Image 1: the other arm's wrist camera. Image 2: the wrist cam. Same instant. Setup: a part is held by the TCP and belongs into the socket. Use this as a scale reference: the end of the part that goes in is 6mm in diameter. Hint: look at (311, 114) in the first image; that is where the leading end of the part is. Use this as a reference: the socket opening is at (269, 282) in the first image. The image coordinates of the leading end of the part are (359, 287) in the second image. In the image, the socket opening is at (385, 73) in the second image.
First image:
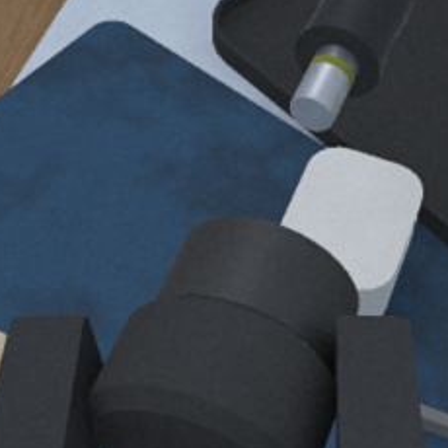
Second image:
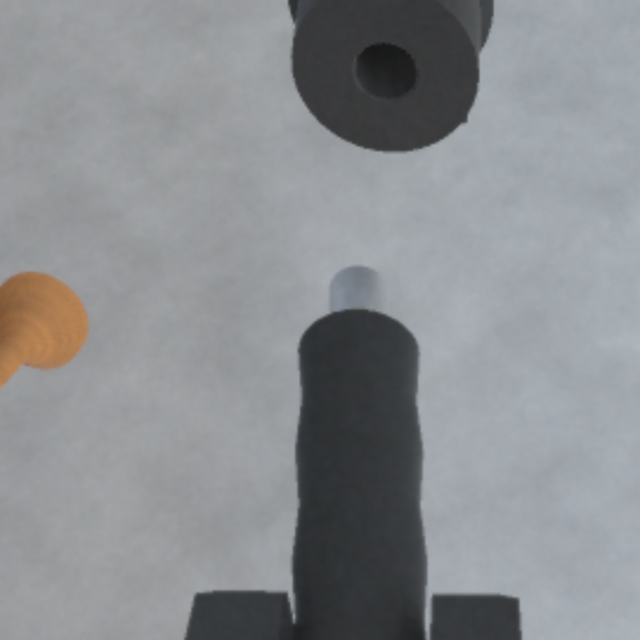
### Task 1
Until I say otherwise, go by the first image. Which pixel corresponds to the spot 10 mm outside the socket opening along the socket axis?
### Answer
(297, 216)
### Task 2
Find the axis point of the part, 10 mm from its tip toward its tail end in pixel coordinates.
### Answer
(338, 60)
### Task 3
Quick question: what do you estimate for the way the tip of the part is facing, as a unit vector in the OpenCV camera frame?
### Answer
[-0.35, 0.82, -0.45]
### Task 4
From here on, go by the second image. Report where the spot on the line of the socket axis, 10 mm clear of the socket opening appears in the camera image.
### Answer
(381, 135)
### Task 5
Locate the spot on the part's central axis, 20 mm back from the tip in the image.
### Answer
(359, 435)
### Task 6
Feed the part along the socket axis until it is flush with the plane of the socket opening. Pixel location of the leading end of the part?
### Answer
(373, 105)
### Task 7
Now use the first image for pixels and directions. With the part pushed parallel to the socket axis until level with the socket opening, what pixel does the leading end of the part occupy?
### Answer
(235, 282)
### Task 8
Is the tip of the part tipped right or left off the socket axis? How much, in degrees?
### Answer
2° left
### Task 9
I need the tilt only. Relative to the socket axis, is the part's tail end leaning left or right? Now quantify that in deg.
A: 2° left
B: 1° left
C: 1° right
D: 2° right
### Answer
D
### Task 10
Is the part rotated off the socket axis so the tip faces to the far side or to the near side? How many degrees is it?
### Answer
5° to the far side
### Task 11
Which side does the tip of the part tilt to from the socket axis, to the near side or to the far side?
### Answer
far side
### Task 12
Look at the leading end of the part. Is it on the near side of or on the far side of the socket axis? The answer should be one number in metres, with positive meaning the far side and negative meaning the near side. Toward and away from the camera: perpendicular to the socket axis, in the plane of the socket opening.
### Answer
0.0028
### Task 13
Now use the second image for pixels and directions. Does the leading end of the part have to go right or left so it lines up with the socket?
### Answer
right
